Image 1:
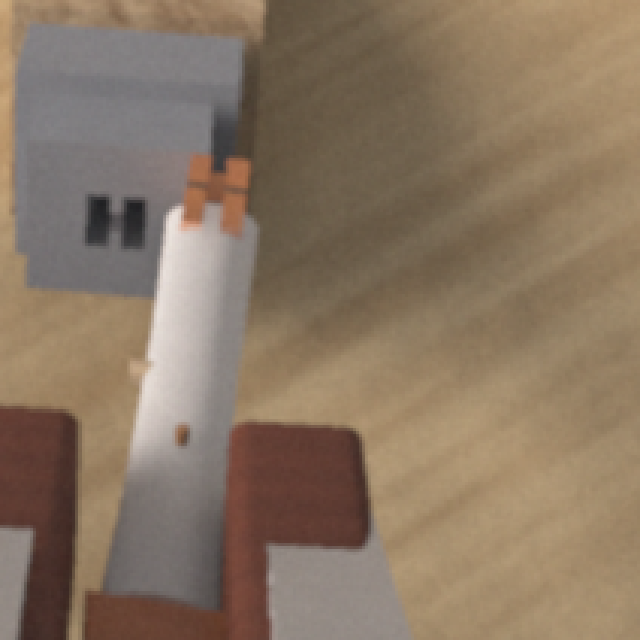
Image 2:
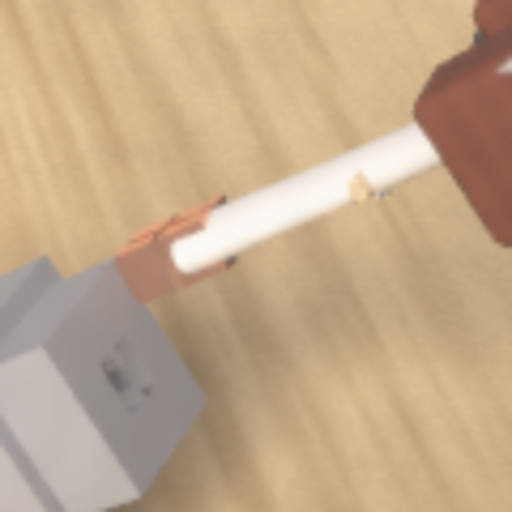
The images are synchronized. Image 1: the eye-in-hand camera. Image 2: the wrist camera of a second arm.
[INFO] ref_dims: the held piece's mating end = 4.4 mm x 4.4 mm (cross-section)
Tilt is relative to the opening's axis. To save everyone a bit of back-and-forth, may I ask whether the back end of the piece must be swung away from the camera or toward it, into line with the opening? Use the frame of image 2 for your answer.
Away
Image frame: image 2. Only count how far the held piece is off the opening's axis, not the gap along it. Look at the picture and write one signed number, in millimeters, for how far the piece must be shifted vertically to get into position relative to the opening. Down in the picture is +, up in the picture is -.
+7 mm
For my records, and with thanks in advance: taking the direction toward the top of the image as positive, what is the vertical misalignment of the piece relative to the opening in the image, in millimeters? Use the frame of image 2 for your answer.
+7 mm
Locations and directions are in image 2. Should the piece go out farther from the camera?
No
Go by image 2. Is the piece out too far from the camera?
Yes
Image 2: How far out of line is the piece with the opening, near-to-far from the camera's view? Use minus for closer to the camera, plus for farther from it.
+6 mm
